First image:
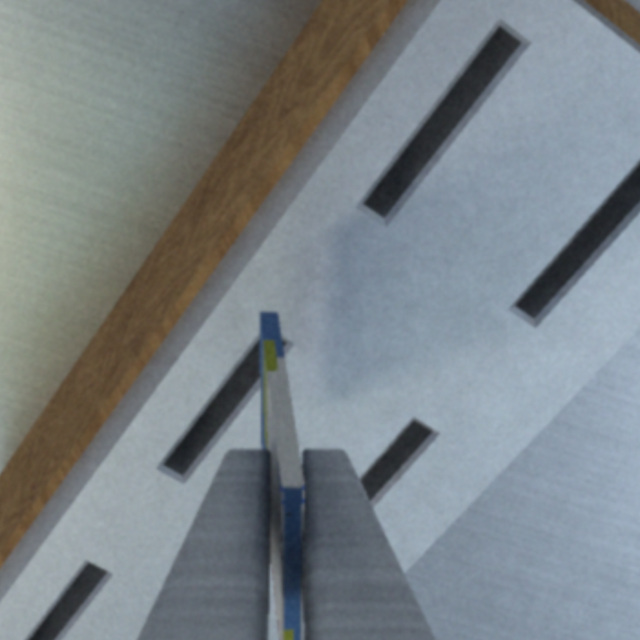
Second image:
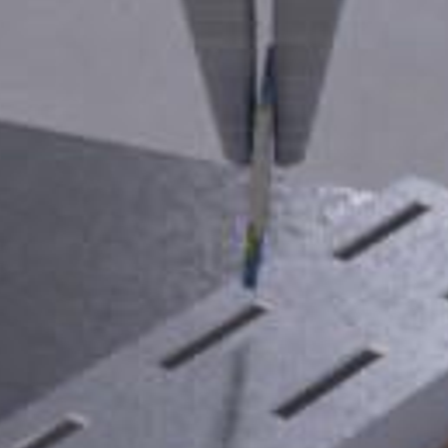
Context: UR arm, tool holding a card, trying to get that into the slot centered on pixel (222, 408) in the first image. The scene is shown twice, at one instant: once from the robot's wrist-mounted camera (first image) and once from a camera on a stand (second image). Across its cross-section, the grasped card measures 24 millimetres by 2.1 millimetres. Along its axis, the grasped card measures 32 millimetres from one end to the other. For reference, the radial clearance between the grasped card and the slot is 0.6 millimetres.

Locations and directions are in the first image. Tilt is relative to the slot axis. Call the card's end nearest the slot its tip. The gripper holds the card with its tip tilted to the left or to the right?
The tip is tilted to the left.
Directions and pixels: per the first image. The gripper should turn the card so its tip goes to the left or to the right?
So the tip goes to the right.
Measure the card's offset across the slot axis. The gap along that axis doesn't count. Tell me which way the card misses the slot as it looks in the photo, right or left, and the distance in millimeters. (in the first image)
Right, 5.7 millimeters
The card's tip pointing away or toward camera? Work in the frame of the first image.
toward
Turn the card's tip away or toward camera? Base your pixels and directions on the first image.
away
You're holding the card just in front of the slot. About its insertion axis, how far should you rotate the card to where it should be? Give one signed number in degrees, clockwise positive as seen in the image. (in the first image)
+35°
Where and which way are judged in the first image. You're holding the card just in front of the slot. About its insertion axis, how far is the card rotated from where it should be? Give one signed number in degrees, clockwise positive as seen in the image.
-35°
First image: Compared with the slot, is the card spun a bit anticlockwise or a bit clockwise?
anticlockwise
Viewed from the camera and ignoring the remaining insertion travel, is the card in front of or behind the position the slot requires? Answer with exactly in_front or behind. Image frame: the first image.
in_front
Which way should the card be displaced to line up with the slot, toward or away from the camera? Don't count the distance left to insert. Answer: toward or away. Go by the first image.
away
